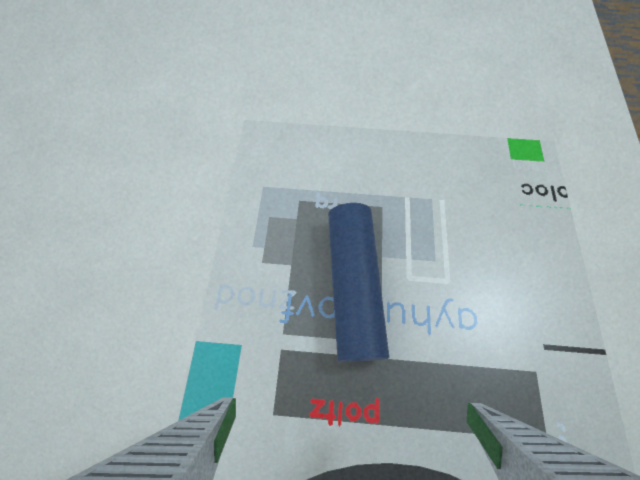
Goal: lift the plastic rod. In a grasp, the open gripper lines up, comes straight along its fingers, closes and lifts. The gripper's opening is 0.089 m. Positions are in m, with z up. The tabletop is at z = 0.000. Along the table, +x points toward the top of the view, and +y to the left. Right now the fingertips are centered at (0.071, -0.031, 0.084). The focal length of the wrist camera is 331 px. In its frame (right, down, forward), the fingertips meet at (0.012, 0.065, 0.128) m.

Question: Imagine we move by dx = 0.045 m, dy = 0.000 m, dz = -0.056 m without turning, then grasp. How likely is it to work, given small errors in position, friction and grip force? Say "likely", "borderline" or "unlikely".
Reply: borderline

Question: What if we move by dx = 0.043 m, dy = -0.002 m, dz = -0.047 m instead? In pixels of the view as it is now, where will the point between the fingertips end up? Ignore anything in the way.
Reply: (343, 317)

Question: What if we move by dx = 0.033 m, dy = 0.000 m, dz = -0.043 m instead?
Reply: (341, 336)
